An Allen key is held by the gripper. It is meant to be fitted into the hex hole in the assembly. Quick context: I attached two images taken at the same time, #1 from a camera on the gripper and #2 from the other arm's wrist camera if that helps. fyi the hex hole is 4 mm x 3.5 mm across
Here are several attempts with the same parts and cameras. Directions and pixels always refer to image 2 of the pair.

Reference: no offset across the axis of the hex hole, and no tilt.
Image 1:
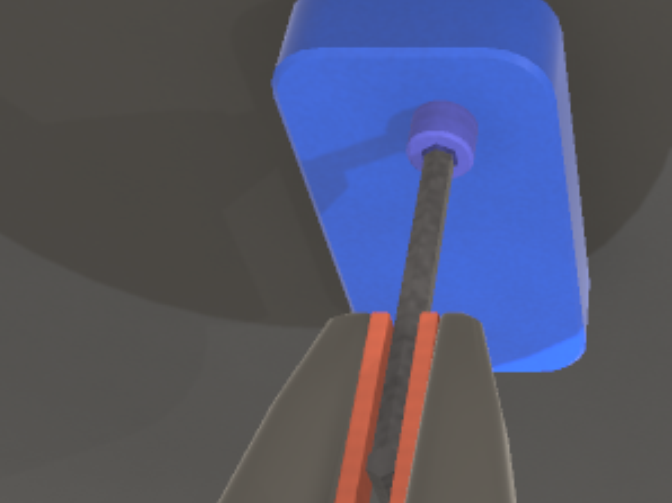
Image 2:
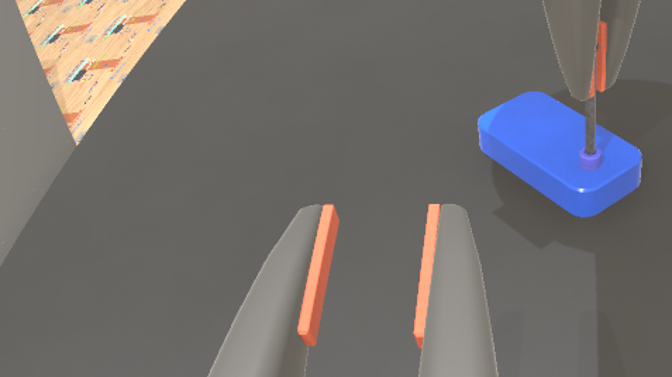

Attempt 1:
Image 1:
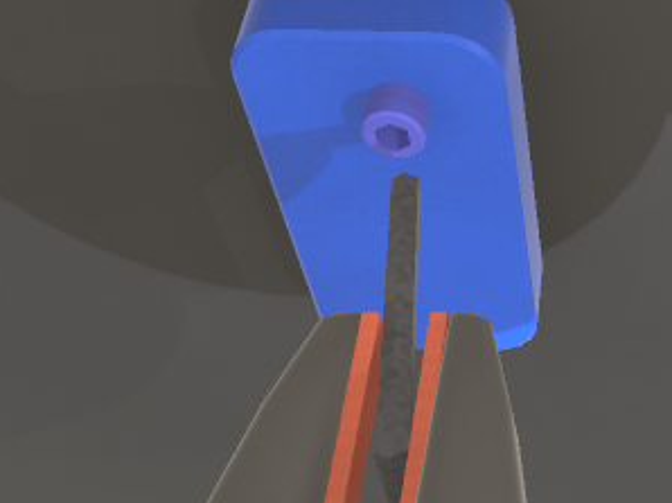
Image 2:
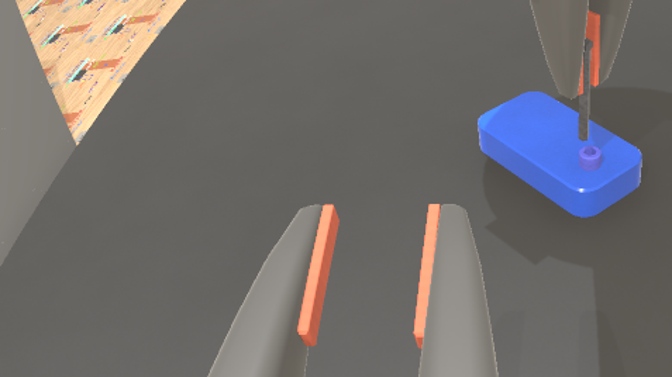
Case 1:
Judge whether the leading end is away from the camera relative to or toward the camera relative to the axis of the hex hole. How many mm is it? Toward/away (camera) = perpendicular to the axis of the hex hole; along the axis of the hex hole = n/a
Toward, 1 mm
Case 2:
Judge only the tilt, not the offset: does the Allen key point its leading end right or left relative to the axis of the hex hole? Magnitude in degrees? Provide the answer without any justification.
Left, 1°
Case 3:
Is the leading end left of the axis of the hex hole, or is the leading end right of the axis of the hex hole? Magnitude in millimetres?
Left, 2 mm
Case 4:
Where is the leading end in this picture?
x=583, y=137
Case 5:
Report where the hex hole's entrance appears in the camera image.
x=590, y=151

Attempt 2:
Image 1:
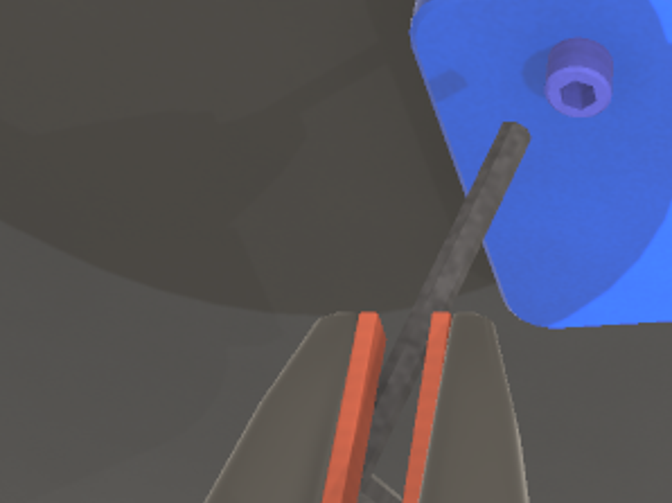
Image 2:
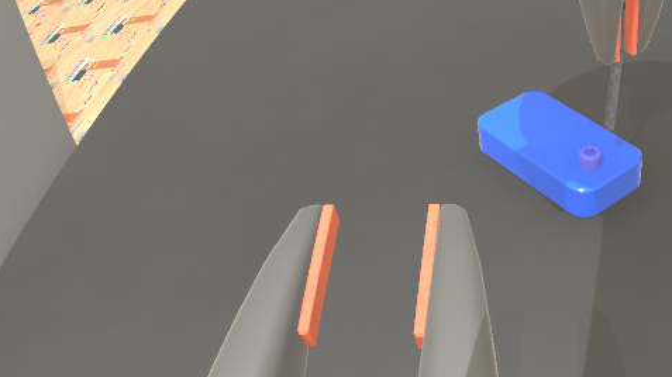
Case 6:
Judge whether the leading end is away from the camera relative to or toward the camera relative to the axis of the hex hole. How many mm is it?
Away, 2 mm
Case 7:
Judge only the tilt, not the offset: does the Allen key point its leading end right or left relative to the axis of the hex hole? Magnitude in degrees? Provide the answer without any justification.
Left, 5°
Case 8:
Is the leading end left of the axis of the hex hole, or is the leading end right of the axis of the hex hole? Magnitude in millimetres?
Right, 5 mm
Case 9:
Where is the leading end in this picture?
x=608, y=129
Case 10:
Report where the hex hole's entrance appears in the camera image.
x=590, y=151

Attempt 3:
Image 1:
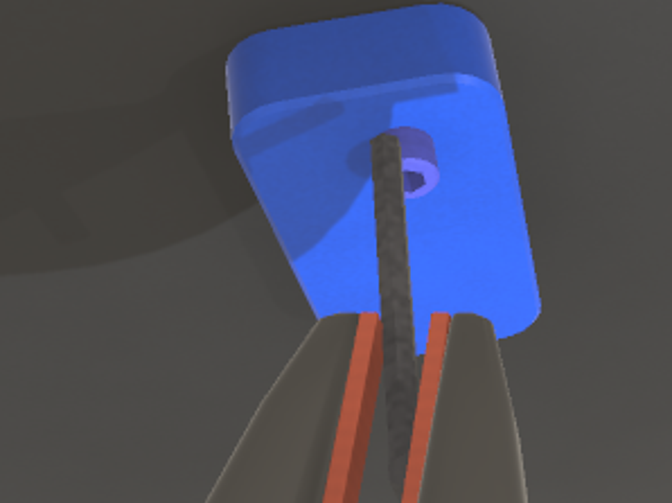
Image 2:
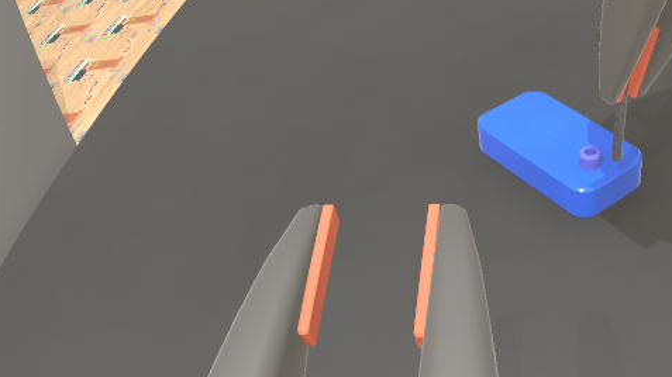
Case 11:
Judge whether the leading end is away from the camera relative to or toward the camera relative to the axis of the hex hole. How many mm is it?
Toward, 6 mm
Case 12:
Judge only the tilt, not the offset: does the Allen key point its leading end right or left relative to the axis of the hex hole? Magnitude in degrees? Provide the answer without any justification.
Left, 3°
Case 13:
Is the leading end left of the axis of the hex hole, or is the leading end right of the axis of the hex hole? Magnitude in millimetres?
Right, 8 mm
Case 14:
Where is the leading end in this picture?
x=616, y=158
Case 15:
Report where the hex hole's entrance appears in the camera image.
x=590, y=151

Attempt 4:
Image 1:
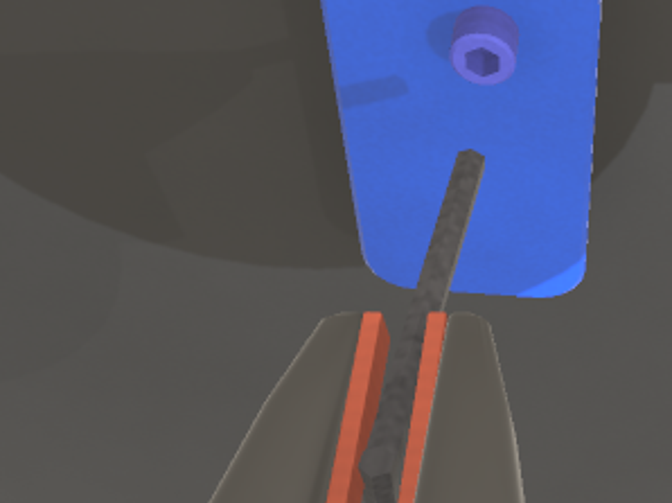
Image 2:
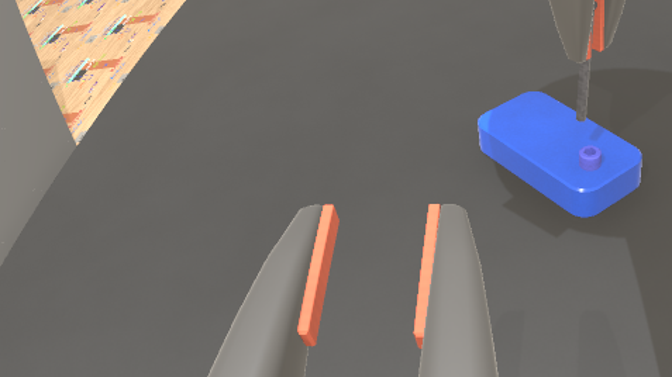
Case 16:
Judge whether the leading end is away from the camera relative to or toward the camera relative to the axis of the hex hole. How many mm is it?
Away, 3 mm
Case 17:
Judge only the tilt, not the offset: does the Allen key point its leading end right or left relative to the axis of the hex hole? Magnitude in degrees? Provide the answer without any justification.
Left, 4°
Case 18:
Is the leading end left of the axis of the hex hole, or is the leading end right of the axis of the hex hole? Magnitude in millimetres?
Left, 3 mm
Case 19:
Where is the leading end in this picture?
x=580, y=119
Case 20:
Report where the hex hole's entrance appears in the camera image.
x=590, y=151

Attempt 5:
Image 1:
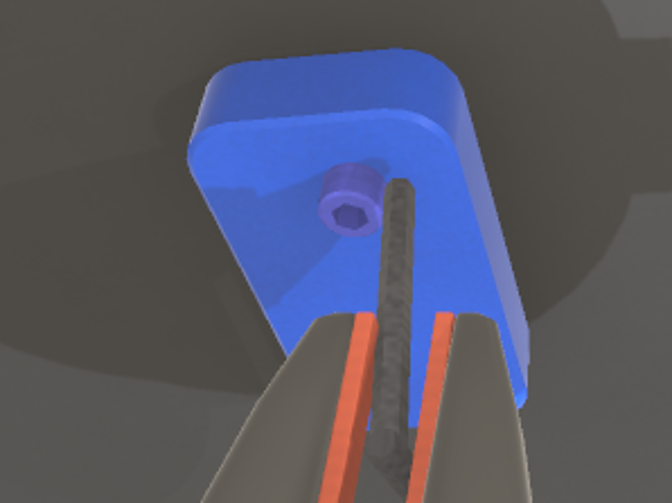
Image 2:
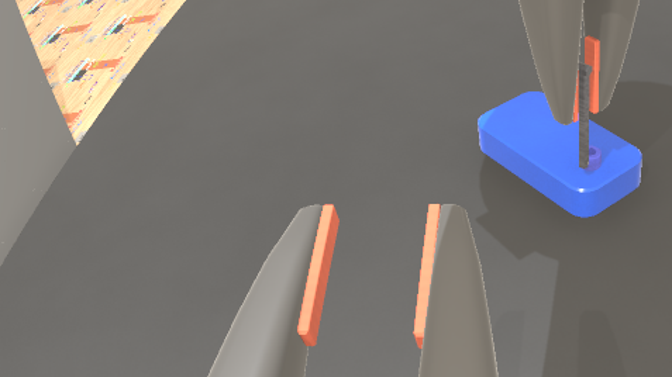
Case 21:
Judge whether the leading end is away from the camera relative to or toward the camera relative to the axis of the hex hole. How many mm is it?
Toward, 7 mm
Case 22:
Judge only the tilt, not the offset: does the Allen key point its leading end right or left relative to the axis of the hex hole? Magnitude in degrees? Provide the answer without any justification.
0°
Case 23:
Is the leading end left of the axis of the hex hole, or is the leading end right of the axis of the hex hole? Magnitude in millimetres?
Left, 2 mm
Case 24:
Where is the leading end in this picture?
x=583, y=165
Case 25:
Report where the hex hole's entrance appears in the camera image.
x=590, y=151
